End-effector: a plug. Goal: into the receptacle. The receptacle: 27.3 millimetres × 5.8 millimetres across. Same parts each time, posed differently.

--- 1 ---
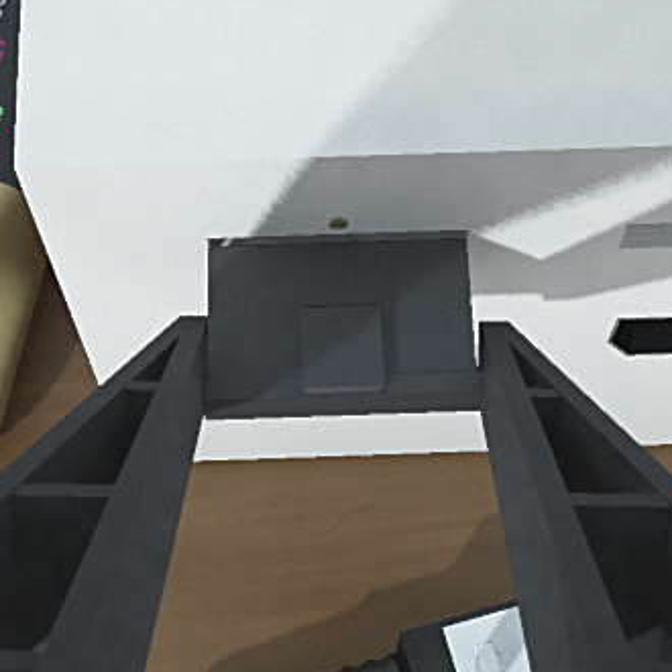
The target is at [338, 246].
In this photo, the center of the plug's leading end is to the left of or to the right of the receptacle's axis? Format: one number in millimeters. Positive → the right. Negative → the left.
-0.1

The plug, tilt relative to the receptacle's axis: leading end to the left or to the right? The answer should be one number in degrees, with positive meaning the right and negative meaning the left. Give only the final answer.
0

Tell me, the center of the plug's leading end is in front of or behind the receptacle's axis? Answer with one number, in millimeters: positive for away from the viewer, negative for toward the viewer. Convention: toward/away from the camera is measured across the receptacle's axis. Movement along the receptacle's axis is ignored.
0.1
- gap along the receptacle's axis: 0.7 mm

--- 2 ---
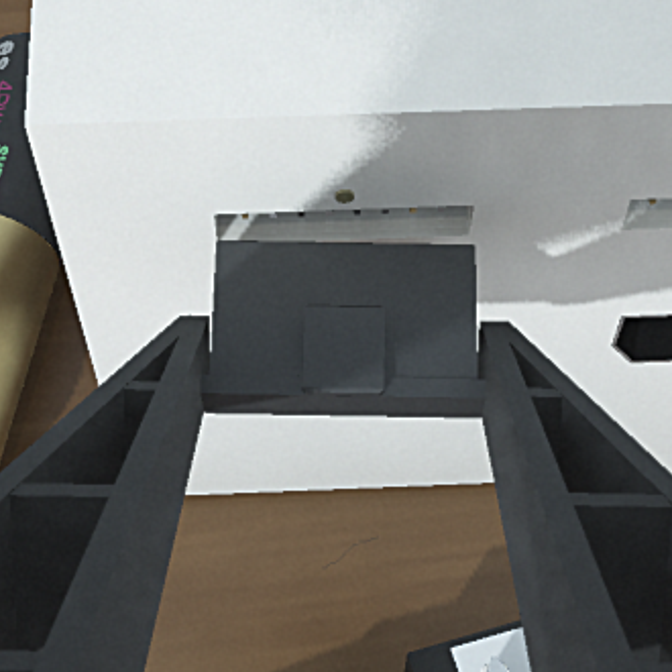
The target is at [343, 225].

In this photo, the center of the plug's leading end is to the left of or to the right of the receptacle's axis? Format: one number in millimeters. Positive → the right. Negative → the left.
0.0

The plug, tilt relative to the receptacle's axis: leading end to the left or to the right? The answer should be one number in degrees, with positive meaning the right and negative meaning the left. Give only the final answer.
4

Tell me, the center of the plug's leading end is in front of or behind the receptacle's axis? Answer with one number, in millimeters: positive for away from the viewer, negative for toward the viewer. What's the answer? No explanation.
0.1
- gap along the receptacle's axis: 3.4 mm

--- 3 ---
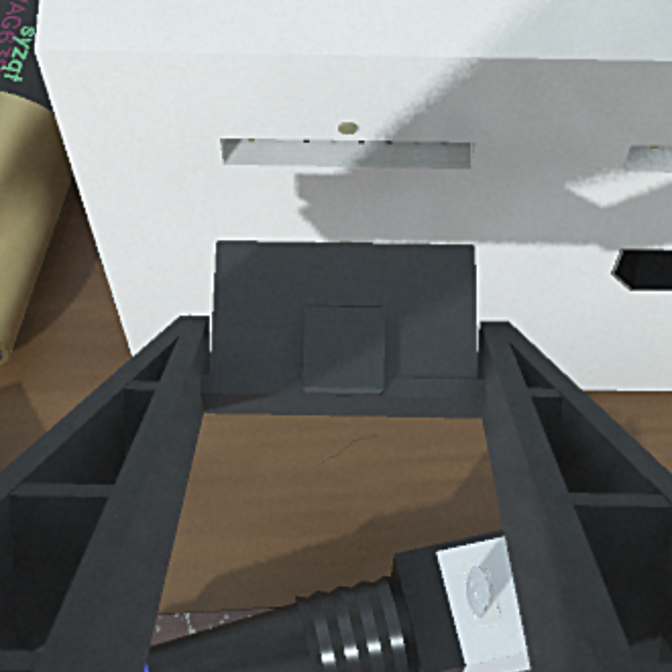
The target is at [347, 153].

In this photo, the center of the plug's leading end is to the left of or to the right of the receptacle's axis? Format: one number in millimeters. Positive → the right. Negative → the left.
0.0

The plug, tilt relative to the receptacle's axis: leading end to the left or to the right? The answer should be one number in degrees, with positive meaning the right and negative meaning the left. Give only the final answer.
0

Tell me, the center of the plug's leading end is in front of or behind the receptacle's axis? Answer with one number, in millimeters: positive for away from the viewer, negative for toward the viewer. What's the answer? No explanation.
0.0
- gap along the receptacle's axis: 11.9 mm

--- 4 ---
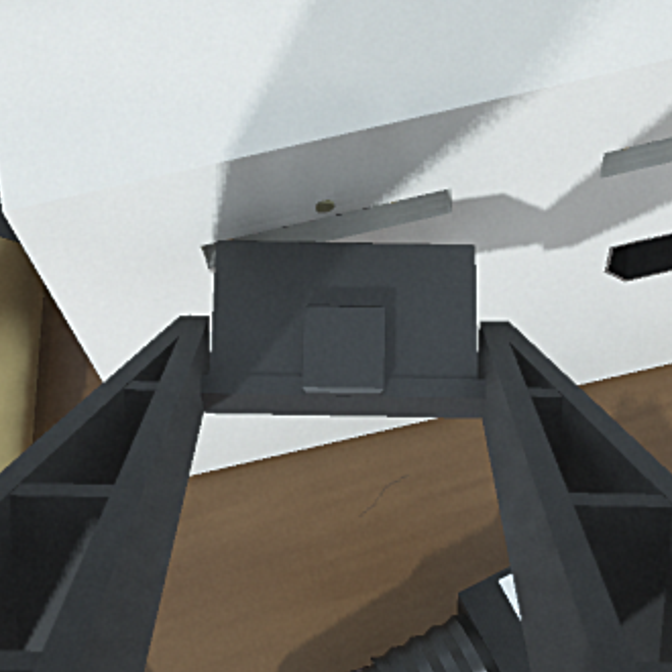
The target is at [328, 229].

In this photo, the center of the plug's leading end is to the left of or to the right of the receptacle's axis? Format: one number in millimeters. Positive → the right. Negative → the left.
1.2

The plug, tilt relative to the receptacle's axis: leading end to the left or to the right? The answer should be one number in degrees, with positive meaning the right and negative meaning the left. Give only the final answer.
14

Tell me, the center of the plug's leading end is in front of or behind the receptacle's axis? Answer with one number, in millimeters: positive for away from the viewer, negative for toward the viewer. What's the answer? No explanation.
-1.5
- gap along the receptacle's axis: 3.9 mm

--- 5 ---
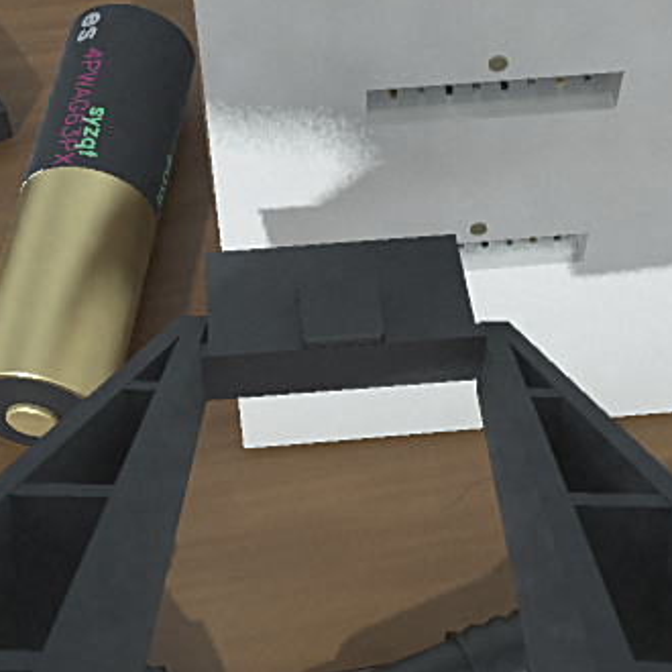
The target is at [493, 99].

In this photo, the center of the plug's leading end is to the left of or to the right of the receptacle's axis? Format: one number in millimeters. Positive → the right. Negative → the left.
-19.9

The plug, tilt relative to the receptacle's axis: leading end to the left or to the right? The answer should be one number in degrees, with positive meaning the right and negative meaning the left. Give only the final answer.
-2

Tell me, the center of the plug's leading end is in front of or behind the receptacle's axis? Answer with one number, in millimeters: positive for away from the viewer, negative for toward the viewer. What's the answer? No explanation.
9.2
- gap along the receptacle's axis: 10.9 mm

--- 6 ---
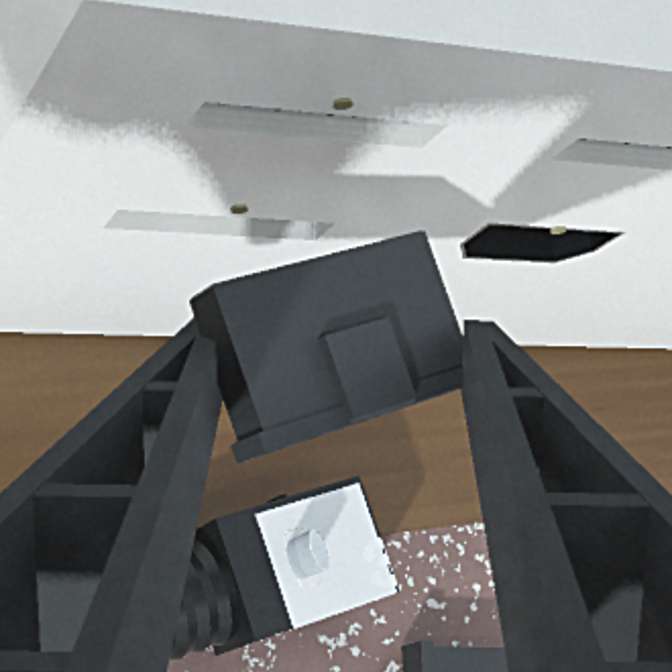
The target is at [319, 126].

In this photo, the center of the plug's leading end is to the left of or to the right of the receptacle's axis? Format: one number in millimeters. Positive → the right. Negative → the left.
-2.6

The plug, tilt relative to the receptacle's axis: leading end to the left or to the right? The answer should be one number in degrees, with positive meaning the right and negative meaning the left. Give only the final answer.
-13

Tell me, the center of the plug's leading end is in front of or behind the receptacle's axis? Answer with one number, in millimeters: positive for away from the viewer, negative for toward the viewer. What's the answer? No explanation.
4.8
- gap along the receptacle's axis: 12.9 mm

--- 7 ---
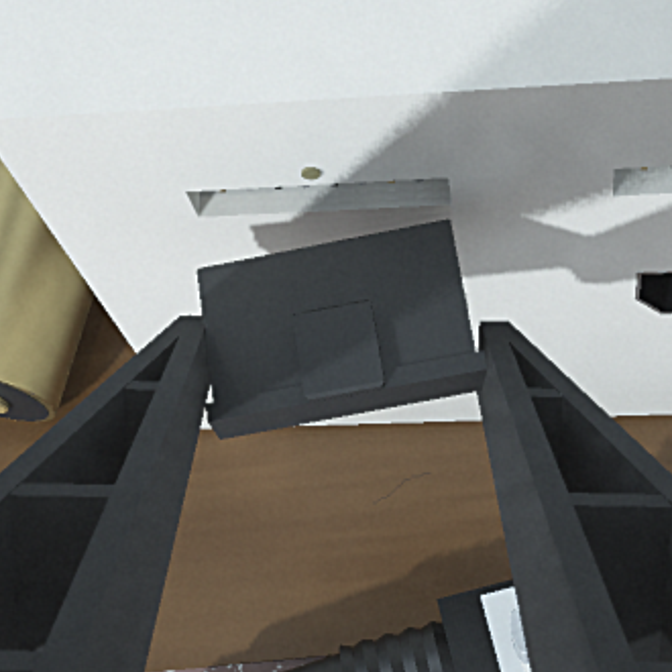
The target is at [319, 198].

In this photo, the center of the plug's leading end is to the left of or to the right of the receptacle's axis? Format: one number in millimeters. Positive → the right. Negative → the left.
0.8

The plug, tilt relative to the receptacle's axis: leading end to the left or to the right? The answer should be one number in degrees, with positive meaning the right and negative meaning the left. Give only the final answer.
-9

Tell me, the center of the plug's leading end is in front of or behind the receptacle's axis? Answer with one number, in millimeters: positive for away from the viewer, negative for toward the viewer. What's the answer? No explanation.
3.6
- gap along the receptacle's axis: 4.6 mm

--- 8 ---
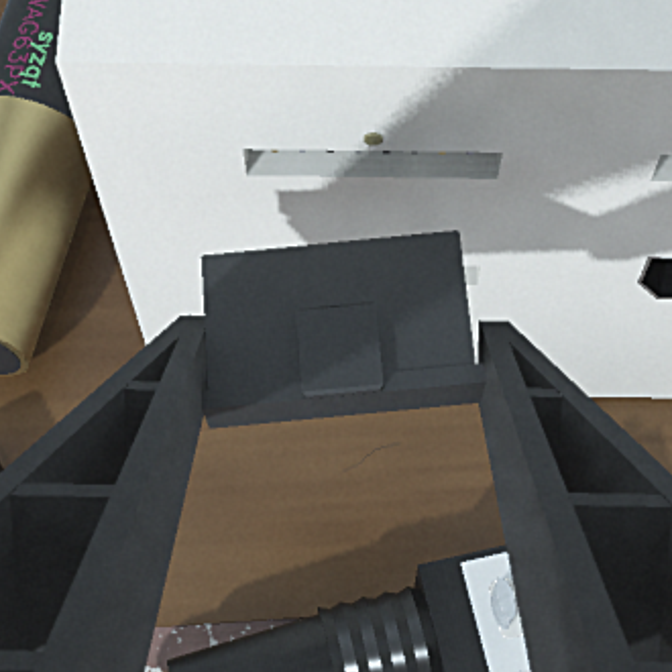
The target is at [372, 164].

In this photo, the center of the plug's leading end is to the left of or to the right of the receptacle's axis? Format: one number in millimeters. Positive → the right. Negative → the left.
-4.2

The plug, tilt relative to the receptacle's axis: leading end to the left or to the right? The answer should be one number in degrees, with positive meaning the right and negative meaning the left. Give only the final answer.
-6

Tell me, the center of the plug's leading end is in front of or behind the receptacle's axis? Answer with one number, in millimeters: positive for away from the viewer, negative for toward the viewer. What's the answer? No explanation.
1.6
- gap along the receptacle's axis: 9.8 mm
